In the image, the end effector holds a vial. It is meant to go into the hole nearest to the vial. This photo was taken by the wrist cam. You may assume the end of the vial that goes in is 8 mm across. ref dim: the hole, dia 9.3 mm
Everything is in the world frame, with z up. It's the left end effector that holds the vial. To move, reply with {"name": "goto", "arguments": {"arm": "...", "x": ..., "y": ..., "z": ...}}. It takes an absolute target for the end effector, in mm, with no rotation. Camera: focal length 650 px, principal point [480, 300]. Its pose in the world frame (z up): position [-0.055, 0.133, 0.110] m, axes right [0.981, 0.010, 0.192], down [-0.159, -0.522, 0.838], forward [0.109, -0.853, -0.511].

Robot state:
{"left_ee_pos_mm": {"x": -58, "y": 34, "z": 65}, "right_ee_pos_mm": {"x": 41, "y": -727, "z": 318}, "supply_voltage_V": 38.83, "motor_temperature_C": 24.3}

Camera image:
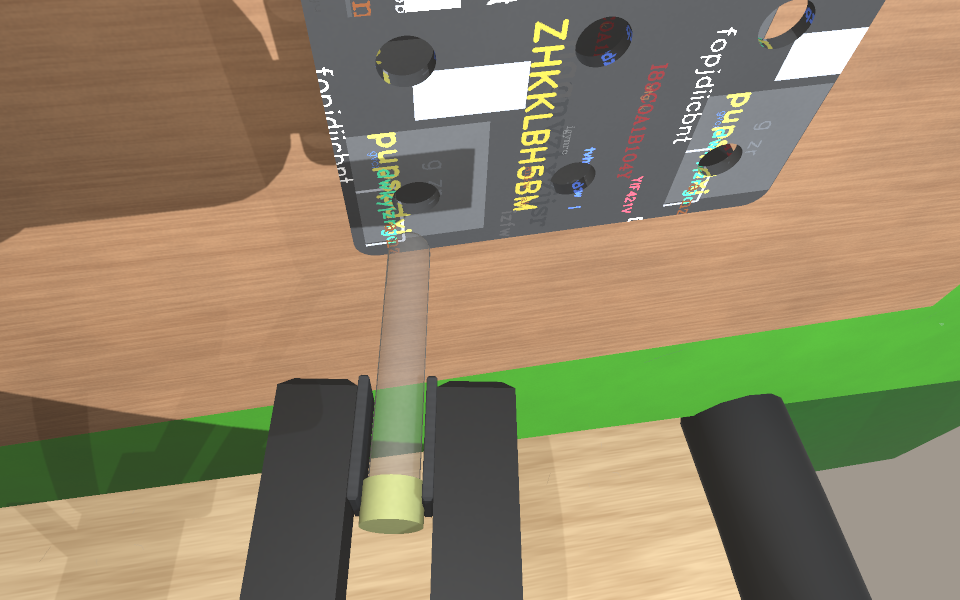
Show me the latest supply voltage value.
38.83 V
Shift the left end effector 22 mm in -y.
{"name": "goto", "arguments": {"arm": "left", "x": -58, "y": 12, "z": 65}}
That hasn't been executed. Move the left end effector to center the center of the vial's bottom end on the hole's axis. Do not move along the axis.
{"name": "goto", "arguments": {"arm": "left", "x": -56, "y": 37, "z": 65}}
